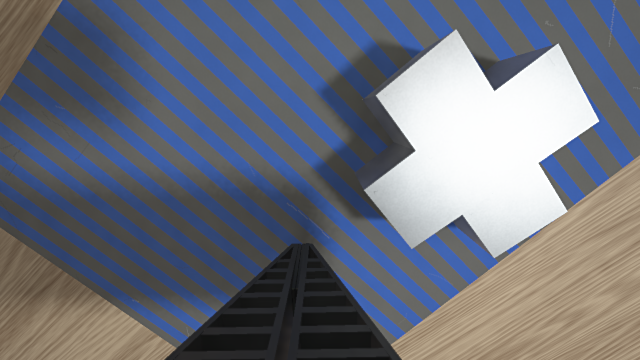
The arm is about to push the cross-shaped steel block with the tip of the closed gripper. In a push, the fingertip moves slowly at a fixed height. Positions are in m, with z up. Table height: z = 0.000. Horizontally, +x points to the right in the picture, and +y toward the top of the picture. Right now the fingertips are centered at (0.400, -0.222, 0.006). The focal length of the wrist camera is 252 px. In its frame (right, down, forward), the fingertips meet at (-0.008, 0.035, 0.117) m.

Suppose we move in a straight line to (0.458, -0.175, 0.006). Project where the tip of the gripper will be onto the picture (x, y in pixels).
(440, 153)

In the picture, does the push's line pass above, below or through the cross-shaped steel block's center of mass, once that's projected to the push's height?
Through it

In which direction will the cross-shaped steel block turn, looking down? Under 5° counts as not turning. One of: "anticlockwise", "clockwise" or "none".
none
